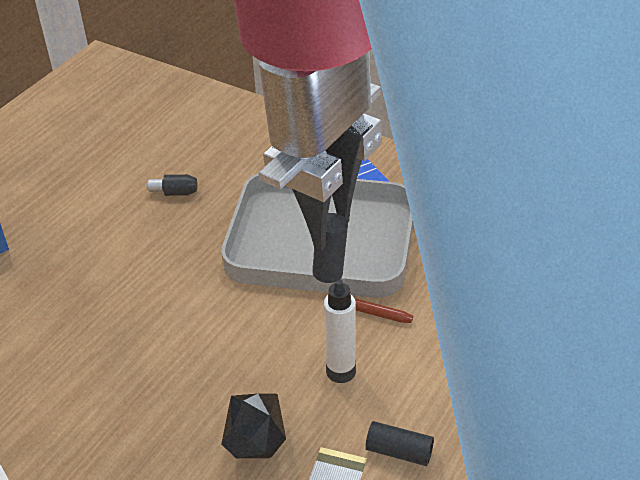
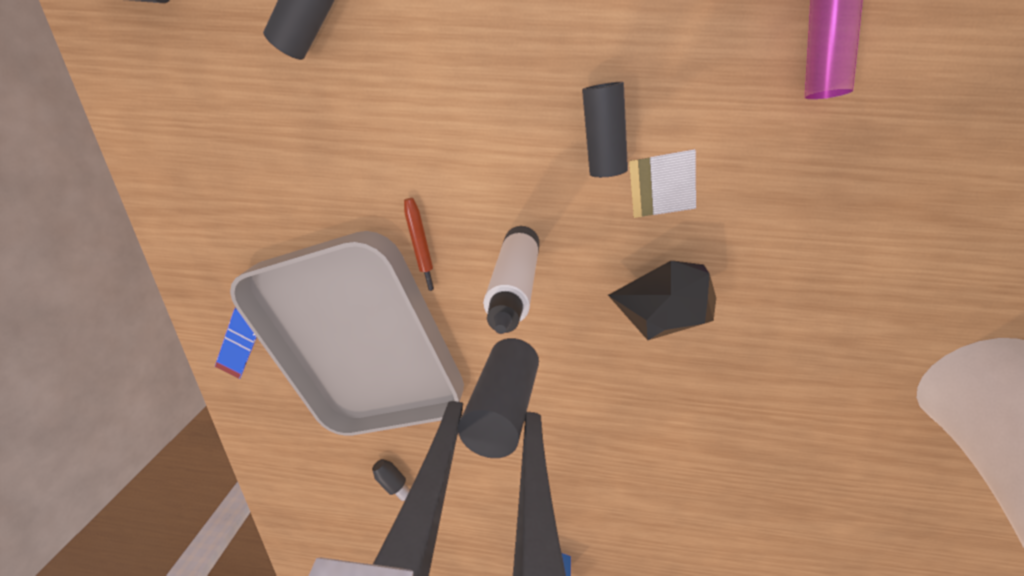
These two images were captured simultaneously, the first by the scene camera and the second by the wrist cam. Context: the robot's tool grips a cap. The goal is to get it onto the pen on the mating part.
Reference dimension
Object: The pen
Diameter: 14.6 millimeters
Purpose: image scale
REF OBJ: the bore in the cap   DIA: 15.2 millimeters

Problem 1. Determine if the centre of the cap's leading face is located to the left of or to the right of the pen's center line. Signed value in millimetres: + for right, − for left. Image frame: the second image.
7.5

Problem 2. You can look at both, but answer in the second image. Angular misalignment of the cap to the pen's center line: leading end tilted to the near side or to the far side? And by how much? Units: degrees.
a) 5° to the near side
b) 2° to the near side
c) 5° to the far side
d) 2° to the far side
d

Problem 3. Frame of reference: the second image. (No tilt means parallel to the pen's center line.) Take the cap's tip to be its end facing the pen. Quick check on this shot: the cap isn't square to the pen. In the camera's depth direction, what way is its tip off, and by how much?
Away from the camera, 2°

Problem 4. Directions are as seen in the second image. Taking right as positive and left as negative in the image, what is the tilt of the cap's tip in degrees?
6°

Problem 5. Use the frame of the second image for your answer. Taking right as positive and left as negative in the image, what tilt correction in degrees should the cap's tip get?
-6°

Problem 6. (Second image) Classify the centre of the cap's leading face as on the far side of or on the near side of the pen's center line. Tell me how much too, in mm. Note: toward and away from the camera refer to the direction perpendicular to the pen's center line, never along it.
2.7 mm to the far side

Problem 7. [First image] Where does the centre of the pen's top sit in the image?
(339, 282)

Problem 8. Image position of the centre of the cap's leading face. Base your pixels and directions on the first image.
(327, 272)

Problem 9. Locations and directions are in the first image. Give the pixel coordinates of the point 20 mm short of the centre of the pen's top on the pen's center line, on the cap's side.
(338, 258)

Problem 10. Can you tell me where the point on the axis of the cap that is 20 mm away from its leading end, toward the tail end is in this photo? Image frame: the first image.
(329, 247)

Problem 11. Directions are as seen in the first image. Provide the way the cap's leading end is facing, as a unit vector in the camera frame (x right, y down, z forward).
[-0.06, 0.76, 0.65]

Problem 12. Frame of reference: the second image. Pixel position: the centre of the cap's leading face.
(514, 358)

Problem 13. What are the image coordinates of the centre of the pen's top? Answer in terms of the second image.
(500, 329)

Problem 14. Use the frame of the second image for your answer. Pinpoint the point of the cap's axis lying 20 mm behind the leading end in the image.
(502, 393)

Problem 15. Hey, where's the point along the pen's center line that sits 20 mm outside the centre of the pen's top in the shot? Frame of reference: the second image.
(492, 362)

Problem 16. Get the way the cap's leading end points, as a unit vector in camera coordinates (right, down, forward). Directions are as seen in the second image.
[0.21, -0.43, 0.88]

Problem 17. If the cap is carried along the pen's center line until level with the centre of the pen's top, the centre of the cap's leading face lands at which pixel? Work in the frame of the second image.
(518, 339)

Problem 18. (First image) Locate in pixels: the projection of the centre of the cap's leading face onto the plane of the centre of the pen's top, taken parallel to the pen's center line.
(327, 287)
